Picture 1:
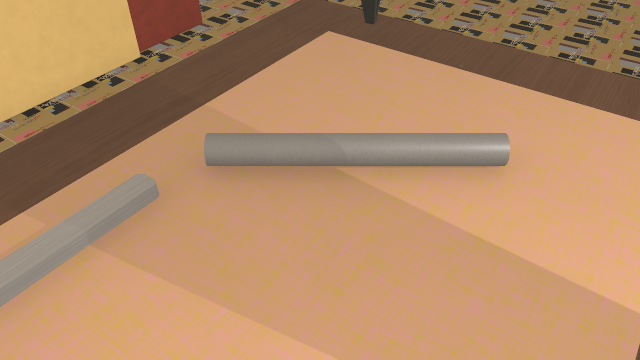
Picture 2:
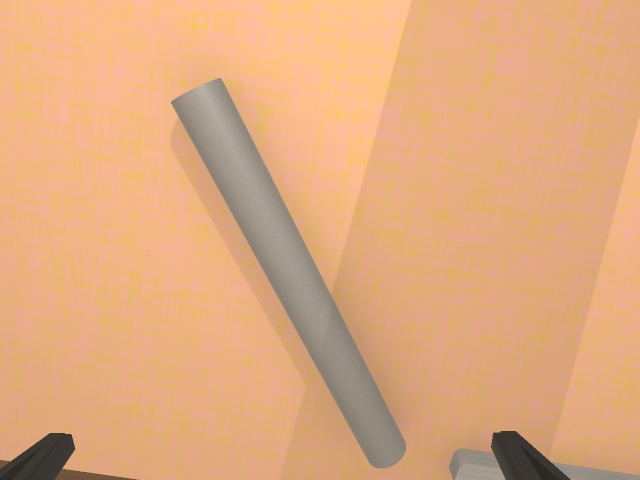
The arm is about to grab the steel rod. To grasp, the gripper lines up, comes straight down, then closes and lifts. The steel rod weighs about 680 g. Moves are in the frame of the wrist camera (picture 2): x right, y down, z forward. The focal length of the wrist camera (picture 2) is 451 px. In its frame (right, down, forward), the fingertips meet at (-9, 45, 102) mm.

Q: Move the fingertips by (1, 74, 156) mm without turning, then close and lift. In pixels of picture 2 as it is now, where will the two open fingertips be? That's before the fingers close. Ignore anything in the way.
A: (225, 449) and (389, 448)

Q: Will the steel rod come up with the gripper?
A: No.
